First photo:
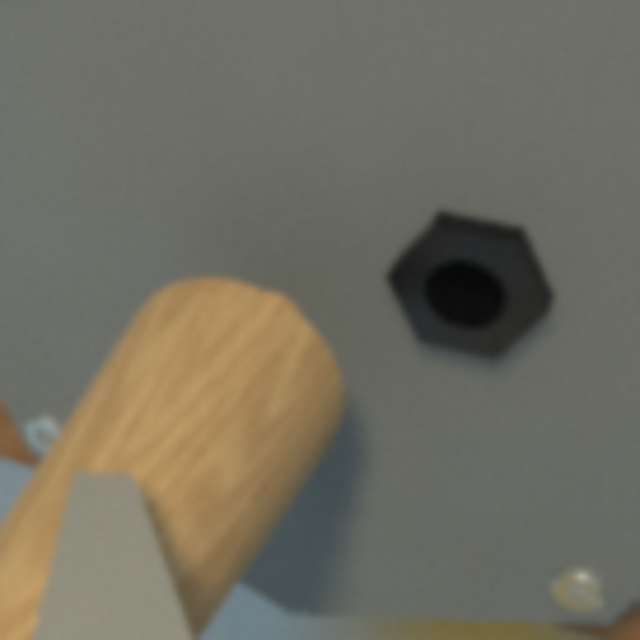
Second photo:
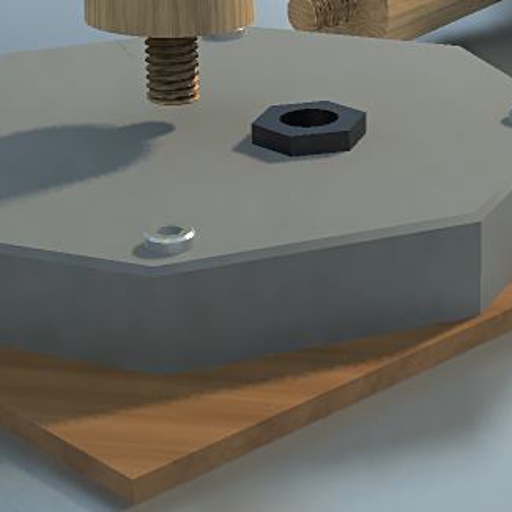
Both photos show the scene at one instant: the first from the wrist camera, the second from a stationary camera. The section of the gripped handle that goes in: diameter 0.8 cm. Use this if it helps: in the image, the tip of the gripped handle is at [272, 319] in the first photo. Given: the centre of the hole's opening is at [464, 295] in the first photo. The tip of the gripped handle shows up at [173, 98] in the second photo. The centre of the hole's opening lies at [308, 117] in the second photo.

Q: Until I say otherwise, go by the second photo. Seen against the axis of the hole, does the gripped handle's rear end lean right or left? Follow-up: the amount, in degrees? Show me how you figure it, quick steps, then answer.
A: Tip at [173, 98]
10 mm back along its center line: [170, 31]
If it were straight, that would be at [167, 32]
The difference has a component of 3.0 px right
At about 6.92 px/mm, that's 3.0 / 6.92 = 0.4 mm
Its rear end leans asin(0.4 / 10) = 2° that way, so its tip points left
Answer: right, 2°

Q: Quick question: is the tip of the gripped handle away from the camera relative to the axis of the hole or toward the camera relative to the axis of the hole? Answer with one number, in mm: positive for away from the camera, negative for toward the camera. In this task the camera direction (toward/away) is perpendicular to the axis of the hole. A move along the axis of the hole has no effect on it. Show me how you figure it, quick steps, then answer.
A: The second photo: tip at [173, 98], hole at [308, 117]
The first photo: tip at [272, 319], hole at [464, 295]
Let g be the gap along the axis, d the offset away from the second photo's camera, and s the offset to the right in the second photo
s ≈ -19.5 mm
In the second photo it looks 3.5 mm out along the axis: 0.95 g + 0.31 d + 0.01 s = 3.5
In the first photo it looks -17.9 mm across the axis (right is positive): -0.91 d + 0.43 s = -17.9
Solving: g = 0.5 mm, d = 10.5 mm
Answer: 10.5

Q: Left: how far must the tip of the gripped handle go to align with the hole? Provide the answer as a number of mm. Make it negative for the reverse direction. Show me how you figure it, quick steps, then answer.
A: Tip at [173, 98], hole at [308, 117]
Gap along the axis ≈ 0.6 mm
Pushed straight in, it lands at [173, 102]
Its miss has a component of 133.8 px left
Scale that way ≈ 6.87 px/mm
Offset = 133.8 / 6.87 = 19.5 mm
Answer: -19.5
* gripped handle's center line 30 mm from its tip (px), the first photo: [163, 483]
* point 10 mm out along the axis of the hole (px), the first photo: [437, 352]
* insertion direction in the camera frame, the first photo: [0.44, -0.62, 0.65]
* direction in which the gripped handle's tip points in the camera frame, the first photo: [0.44, -0.58, 0.68]
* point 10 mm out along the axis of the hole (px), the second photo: [305, 49]
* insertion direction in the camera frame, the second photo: [0.02, 0.89, 0.46]
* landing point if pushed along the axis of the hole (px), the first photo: [273, 316]
